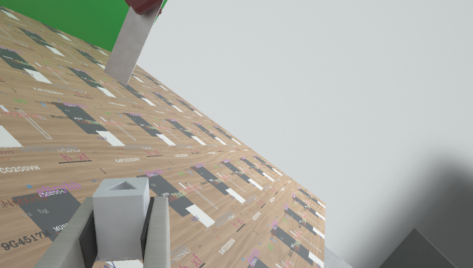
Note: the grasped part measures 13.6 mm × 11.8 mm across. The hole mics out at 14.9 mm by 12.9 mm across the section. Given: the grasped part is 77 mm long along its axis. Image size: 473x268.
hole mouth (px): x=122, y=186
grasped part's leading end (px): x=119, y=79
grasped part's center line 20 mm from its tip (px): x=136, y=39
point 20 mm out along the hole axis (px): x=119, y=148
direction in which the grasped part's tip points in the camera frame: [-0.45, 0.85, 0.26]
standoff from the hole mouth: 53.2 mm
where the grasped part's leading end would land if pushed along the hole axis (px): x=127, y=187
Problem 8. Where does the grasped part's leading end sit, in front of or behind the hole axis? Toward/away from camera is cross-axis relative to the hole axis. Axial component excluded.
in front
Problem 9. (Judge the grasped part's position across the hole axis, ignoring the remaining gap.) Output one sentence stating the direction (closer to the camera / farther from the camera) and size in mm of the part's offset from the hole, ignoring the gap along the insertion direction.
The part is 2.3 mm closer to the camera.
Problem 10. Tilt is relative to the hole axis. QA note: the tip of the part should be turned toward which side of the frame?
Right
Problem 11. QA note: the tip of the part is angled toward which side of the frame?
Left
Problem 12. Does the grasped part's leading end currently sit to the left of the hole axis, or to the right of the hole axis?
right
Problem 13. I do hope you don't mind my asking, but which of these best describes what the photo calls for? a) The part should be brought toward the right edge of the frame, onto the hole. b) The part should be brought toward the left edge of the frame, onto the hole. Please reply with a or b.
b
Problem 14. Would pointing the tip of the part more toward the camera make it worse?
No
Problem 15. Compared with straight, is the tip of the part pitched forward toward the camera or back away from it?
The tip is pitched back away from the camera.
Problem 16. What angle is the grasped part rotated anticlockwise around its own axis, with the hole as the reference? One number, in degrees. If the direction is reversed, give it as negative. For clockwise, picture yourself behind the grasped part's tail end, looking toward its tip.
-25
